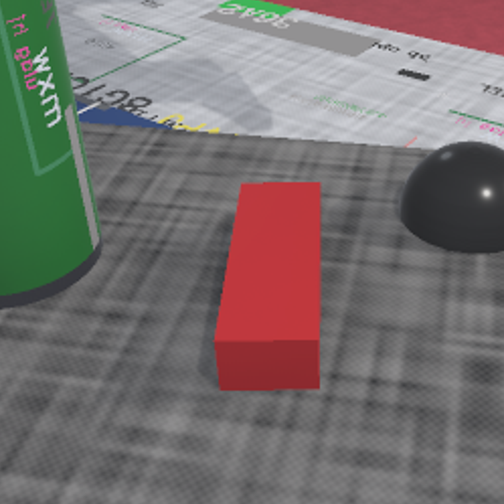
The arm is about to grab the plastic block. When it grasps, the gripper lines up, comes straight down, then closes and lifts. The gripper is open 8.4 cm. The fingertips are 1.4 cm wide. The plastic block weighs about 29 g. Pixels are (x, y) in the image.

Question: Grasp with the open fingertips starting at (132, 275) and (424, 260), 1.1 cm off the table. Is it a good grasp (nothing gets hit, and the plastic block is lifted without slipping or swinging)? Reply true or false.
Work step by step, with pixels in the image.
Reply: Way in: clear.
The fingers overlap it by 0.6 cm from their tips.
Width at the pads: 2.5 cm
Once gripped, the pads press on it head-on.
Weight: about 29 g
Center of mass: (275, 274), 0.0 cm horizontally from the middle of where it's gripped
The pads can hold that.
Answer: true
